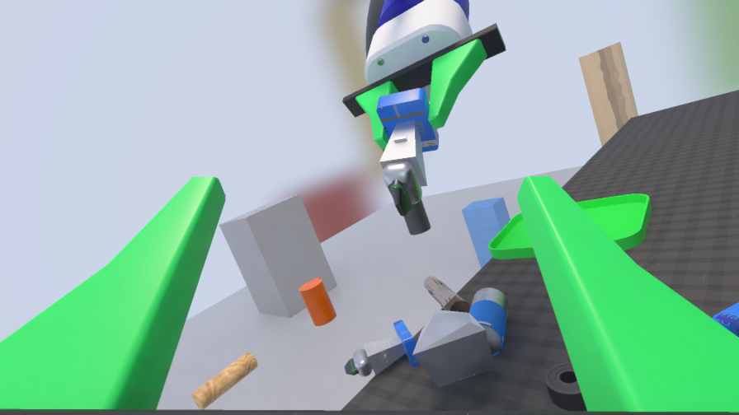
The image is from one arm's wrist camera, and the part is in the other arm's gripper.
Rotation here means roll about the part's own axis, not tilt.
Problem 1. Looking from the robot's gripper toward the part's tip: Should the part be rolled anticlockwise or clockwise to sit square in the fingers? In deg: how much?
14 degrees clockwise
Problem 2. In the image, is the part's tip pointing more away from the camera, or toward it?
Toward
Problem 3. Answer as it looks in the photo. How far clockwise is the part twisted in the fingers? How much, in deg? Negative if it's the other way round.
14
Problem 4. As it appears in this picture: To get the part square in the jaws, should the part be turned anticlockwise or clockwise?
Anticlockwise
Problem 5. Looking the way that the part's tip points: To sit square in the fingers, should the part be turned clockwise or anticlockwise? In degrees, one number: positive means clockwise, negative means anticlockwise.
14
